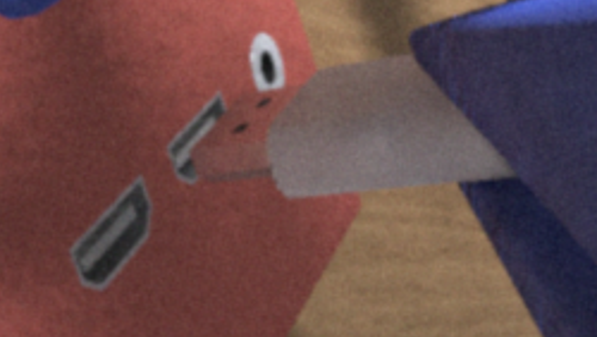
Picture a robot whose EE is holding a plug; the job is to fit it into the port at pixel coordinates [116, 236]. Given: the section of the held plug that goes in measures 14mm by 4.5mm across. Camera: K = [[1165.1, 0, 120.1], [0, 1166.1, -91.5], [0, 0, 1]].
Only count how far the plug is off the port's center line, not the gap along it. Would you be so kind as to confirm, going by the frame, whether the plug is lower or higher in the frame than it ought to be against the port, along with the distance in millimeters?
Higher, 8.3 mm
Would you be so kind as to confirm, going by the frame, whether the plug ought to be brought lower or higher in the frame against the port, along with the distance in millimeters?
Lower, 8.3 mm
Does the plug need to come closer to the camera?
Yes.
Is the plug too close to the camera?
No.
